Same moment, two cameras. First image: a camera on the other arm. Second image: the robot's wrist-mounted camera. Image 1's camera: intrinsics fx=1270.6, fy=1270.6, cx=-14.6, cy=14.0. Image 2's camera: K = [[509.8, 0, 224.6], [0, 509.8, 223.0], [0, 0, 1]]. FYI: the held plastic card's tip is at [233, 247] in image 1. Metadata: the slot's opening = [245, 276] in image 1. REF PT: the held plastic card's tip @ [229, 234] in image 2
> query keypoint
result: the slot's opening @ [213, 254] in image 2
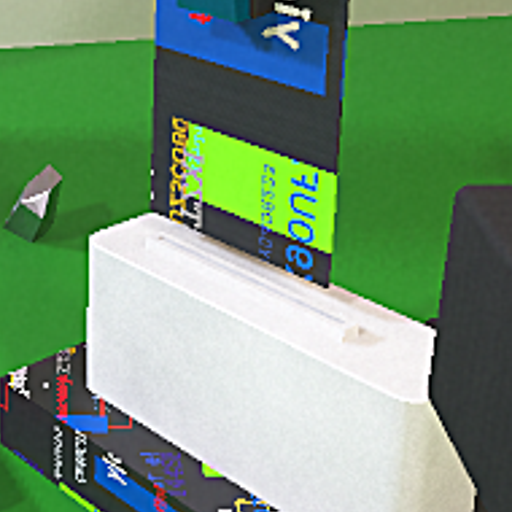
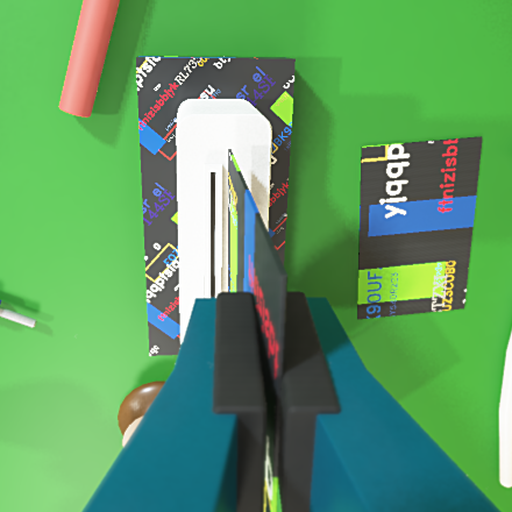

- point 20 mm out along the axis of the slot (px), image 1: [249, 195]
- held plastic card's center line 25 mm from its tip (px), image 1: [238, 147]
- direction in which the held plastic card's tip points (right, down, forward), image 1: [0.01, 0.97, 0.26]
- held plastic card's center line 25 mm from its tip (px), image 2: [237, 268]
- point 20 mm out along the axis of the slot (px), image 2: [217, 282]
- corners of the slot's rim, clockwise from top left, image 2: [210, 174], [216, 173], [215, 326], [210, 326]
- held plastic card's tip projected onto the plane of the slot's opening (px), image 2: [228, 231]
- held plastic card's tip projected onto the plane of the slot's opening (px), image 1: [233, 258]
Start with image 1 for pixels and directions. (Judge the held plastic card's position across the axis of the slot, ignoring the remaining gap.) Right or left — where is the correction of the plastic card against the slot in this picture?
Right
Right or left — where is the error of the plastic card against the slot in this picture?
Left
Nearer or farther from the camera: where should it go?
nearer
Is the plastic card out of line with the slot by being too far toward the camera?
No
